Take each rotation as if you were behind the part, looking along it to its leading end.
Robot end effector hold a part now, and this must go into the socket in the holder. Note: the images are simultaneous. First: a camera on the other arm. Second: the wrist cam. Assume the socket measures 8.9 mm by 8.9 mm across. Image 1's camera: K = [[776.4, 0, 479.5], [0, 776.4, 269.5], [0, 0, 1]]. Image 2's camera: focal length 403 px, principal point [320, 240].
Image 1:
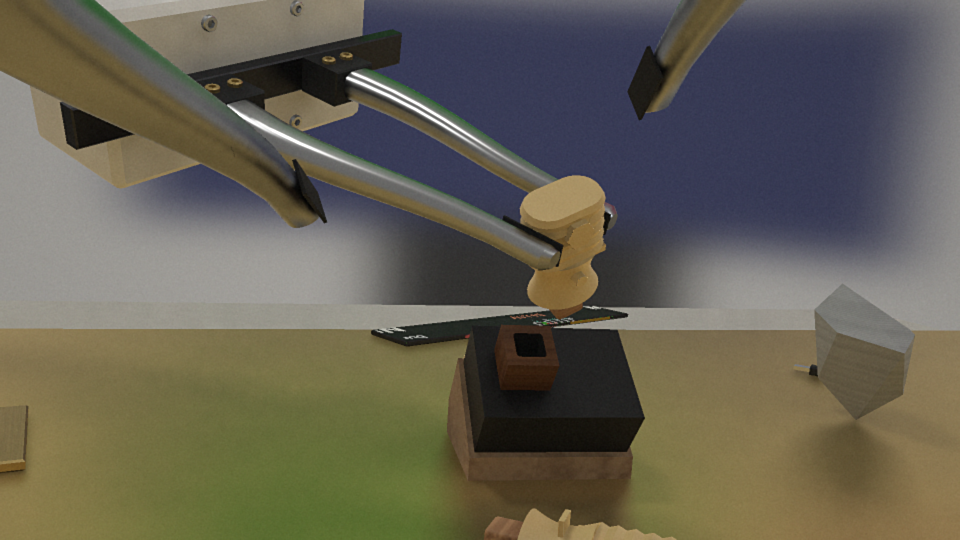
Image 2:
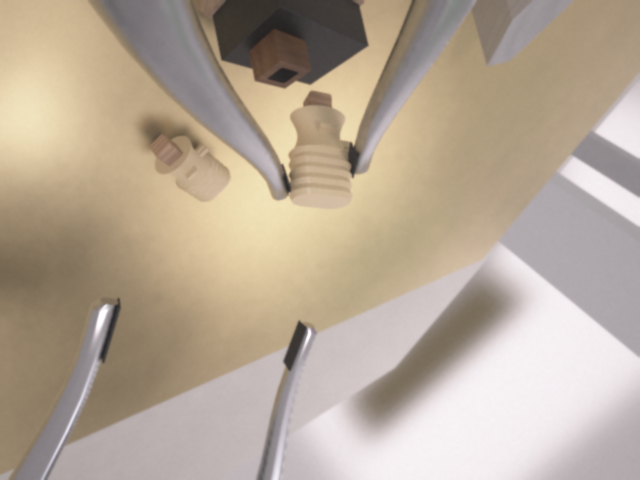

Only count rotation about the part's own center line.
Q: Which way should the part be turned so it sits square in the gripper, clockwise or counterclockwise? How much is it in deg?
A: Counterclockwise, 23°
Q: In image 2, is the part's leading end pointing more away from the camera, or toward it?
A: Away
